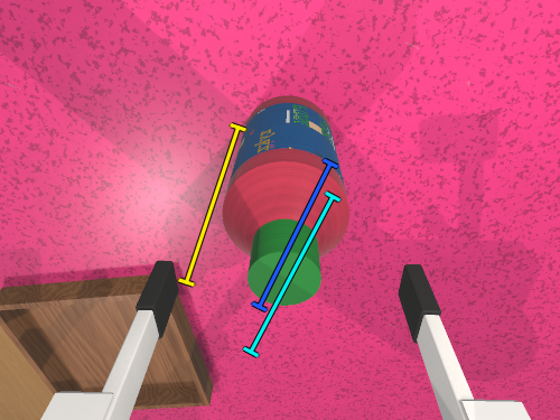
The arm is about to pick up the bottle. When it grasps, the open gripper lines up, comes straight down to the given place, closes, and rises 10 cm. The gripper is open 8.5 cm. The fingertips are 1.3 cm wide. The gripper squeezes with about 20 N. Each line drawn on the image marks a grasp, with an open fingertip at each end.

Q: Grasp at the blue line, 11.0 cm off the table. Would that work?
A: Yes.
